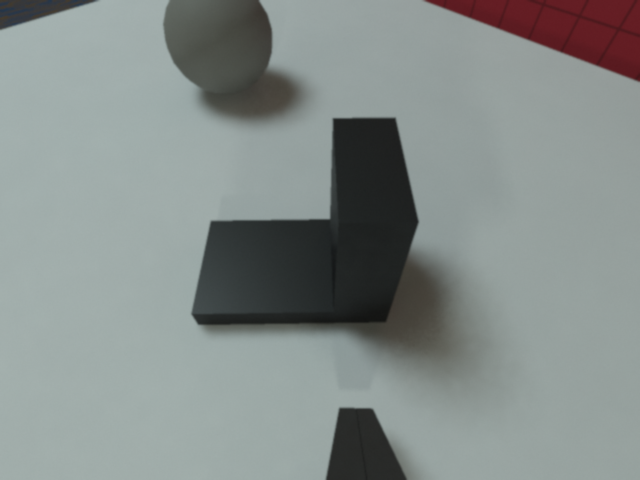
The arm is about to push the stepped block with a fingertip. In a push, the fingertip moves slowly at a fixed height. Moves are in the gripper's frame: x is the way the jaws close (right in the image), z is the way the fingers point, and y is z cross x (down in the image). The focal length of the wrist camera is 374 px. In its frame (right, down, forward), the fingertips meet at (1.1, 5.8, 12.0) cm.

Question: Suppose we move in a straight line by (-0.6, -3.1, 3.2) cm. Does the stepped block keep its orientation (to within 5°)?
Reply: Yes.

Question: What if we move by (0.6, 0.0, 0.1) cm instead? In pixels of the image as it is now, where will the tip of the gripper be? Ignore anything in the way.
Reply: (372, 418)
